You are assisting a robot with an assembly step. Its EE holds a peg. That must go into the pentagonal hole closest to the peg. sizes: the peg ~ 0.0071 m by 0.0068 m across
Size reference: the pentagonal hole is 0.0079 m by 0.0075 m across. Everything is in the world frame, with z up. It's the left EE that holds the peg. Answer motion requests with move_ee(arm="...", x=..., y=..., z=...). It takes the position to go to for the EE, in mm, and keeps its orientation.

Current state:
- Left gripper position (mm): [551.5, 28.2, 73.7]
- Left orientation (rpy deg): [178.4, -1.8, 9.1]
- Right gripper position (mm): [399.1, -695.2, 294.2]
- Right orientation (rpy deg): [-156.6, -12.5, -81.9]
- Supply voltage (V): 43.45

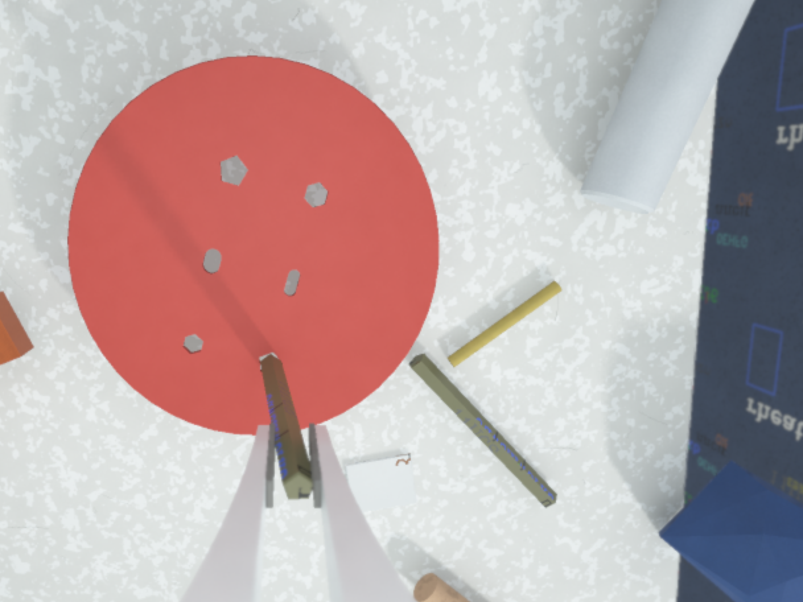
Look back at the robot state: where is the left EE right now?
[551.5, 28.2, 73.7]
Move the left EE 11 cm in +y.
move_ee(arm="left", x=551.5, y=138.2, z=73.7)
